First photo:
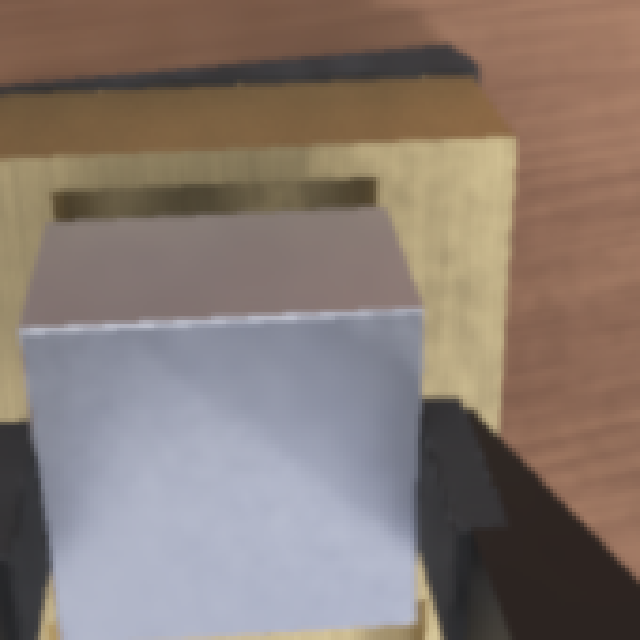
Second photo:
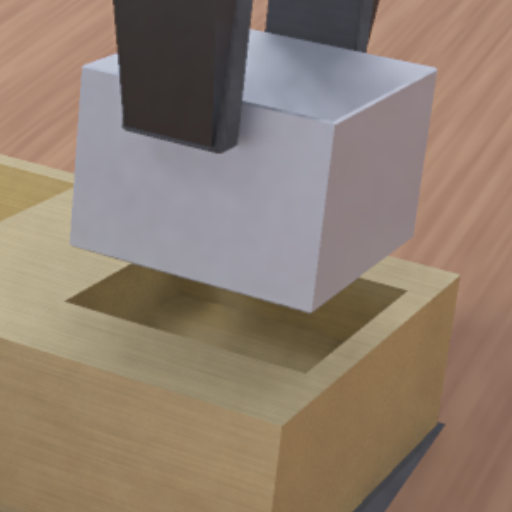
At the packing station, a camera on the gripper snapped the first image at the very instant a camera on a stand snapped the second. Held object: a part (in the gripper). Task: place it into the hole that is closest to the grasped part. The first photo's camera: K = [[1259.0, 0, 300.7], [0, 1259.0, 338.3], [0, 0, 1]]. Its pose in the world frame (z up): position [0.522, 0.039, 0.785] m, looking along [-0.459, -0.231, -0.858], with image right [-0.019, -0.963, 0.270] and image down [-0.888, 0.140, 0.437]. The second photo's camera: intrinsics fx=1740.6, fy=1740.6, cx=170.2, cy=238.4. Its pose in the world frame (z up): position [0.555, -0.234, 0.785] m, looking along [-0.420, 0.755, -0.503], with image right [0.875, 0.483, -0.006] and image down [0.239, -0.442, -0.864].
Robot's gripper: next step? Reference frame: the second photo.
It's lined up and straight, so push it straight in.
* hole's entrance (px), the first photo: (223, 329)
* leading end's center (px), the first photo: (225, 362)
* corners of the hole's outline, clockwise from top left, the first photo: (50, 191), (378, 176), (375, 451), (83, 468)
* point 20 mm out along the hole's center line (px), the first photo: (226, 394)
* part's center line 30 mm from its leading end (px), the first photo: (231, 477)
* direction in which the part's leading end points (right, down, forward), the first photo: [-0.08, -0.46, 0.89]
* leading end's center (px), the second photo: (246, 242)
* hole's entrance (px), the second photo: (241, 295)
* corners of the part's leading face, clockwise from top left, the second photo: (69, 246), (192, 182), (413, 238), (311, 314)
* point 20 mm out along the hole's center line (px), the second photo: (252, 192)
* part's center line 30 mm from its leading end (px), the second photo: (264, 81)
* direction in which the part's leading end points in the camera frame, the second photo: [-0.09, 0.93, 0.35]
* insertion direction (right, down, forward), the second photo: [-0.09, 0.93, 0.35]
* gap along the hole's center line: 10.4 mm
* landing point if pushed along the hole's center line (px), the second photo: (240, 295)
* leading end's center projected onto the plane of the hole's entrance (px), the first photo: (223, 330)
